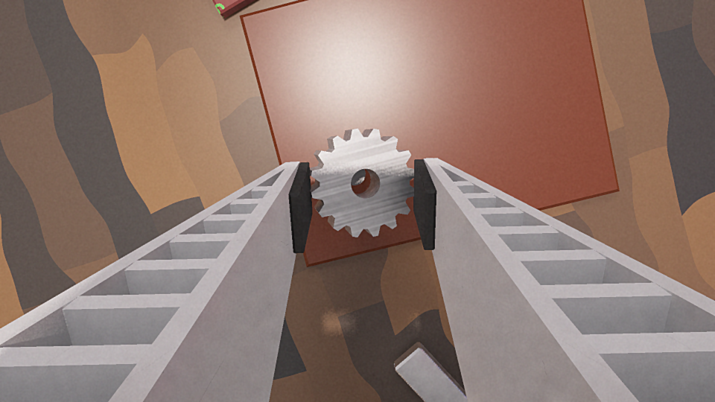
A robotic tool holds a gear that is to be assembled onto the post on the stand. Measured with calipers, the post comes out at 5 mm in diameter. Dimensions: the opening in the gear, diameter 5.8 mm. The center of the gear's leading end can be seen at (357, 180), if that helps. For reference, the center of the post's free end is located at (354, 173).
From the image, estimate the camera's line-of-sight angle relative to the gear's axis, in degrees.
12.1
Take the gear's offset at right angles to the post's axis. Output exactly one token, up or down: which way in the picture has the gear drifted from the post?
down
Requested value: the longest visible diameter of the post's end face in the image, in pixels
23
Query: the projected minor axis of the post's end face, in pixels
23
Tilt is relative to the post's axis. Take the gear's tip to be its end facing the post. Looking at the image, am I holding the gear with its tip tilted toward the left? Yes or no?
Yes
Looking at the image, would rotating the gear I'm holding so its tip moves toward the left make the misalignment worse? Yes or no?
Yes
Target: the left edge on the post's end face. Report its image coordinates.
(342, 173)
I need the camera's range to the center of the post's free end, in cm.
11.0 cm
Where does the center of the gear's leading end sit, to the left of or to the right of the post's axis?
Right
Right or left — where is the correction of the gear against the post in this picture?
Left
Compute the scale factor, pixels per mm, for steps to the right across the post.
4.6
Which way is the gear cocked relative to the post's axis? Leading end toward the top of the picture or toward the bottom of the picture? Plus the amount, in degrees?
0.4° up
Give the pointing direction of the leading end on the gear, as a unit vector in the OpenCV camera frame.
[-0.19, -0.12, 0.97]
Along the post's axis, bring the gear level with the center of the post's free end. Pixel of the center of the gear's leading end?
(357, 178)
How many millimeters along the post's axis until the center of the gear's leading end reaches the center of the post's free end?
Unclear when looking along the axis: roughly 0 to 7 mm. A side view would help.
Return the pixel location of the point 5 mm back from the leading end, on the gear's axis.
(362, 182)
